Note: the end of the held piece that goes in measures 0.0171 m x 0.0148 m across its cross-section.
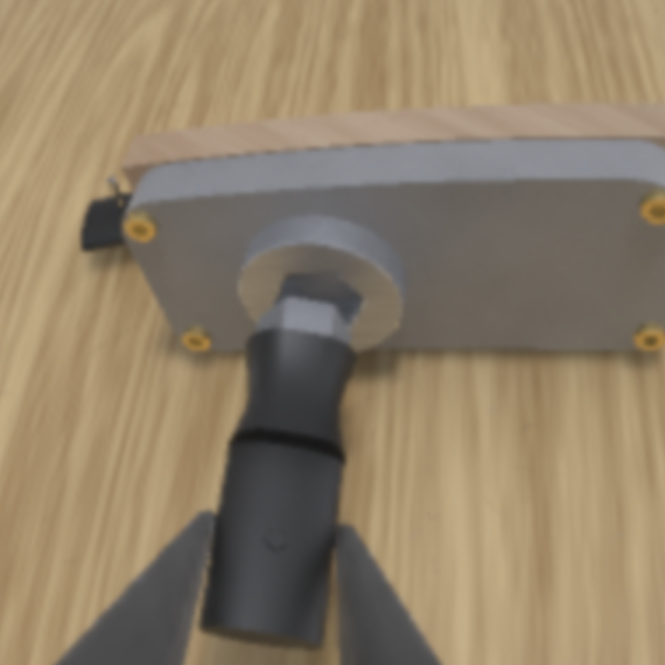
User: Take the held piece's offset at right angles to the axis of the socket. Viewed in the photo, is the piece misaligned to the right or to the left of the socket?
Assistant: Left
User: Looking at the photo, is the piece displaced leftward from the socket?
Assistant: Yes
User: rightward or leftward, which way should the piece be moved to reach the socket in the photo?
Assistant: rightward
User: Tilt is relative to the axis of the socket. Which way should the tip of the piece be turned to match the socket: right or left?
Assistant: Right
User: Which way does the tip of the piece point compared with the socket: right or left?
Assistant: Left
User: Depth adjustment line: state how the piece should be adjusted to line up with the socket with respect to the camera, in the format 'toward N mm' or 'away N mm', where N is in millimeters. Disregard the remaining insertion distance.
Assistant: away 4 mm
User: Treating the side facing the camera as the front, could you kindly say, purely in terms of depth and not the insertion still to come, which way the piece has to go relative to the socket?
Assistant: Toward the back
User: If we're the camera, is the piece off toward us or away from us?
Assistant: toward us
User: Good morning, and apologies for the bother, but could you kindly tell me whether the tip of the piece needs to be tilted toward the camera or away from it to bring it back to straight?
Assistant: Away
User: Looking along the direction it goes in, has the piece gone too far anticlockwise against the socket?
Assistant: No
